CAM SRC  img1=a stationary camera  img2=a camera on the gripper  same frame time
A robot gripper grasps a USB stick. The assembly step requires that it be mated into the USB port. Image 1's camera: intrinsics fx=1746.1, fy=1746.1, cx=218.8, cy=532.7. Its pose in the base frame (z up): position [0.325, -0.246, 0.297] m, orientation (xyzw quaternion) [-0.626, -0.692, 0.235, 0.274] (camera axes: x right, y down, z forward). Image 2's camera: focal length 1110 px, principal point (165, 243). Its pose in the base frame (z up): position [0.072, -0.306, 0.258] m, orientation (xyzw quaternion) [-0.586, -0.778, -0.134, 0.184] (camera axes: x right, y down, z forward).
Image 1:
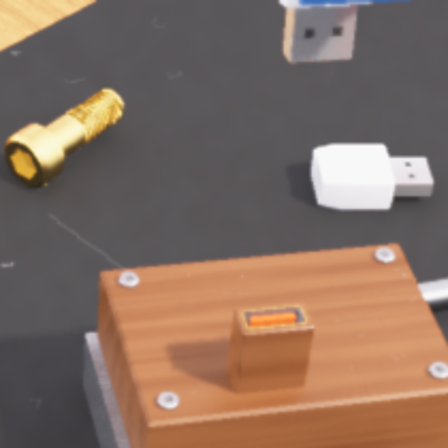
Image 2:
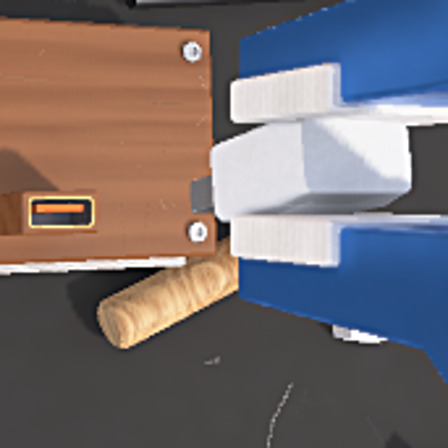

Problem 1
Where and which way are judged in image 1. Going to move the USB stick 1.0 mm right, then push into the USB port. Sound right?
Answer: Not yet. That move goes the wrong way. Swing the USB stick's tail end 2° right and 6° closer to the camera, pivoting on its tip. Move the USB stick 1.0 mm left. Then push it straight in.
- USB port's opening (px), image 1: (274, 317)
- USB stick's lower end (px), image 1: (317, 55)
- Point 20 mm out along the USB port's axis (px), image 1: (285, 242)
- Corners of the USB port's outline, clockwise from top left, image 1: (242, 312), (299, 306), (306, 322), (248, 328)
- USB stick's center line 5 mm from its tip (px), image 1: (319, 30)
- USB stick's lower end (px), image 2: (226, 197)
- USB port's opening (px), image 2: (61, 212)
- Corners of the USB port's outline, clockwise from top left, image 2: (30, 199), (91, 198), (91, 224), (31, 226)
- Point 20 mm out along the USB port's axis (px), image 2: (101, 208)
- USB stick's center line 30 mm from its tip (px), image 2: (348, 159)
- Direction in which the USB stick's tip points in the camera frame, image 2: [-0.44, 0.12, 0.89]
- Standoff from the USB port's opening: 63.4 mm
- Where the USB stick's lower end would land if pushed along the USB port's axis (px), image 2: (66, 212)
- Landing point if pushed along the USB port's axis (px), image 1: (279, 316)
